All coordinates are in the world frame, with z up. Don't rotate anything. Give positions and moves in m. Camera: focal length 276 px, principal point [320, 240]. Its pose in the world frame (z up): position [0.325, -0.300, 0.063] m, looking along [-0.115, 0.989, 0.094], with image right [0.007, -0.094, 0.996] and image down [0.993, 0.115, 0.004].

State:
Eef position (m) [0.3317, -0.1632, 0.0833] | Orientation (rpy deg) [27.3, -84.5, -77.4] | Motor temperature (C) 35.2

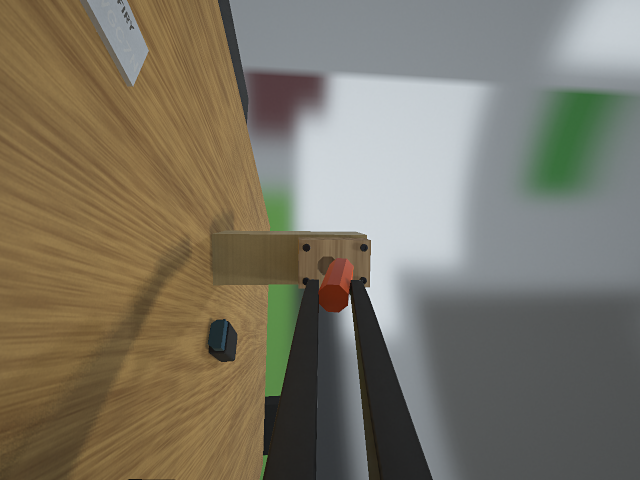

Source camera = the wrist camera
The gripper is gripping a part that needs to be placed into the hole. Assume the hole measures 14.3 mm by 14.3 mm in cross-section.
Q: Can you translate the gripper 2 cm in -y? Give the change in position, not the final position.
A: [0.0000, -0.0200, 0.0000]
